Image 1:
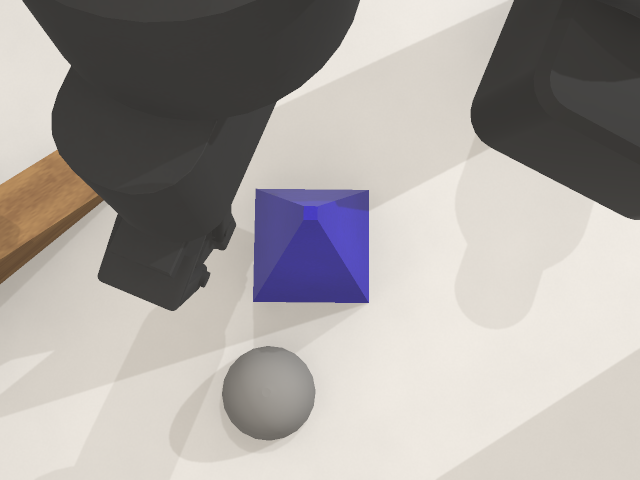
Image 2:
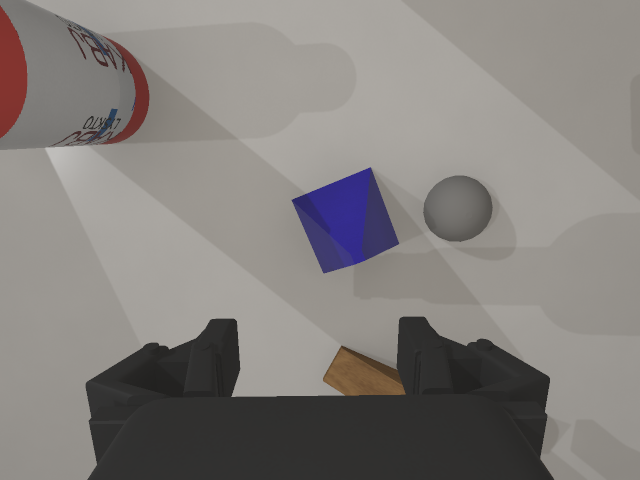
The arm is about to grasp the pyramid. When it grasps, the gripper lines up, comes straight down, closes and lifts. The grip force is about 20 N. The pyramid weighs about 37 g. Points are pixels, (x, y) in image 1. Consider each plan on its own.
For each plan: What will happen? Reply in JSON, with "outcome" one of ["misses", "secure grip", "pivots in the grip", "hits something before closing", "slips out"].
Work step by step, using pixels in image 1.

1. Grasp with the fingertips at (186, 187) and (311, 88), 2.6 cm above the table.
Way in: clear.
Between the pads: nothing. They close 1.3 cm to the side of it.
Answer: {"outcome": "misses"}

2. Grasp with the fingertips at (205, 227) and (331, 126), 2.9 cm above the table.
Way in: clear.
The fingers overlap it by 0.3 cm from their tips.
They meet a corner or a slope.
That's too steep for friction to hold.
Answer: {"outcome": "slips out"}
